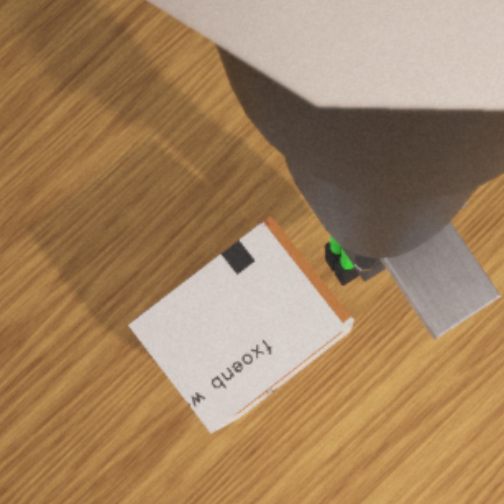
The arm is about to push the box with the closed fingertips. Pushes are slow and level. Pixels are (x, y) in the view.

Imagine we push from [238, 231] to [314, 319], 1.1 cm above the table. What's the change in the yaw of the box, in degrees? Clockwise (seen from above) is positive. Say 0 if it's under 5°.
53
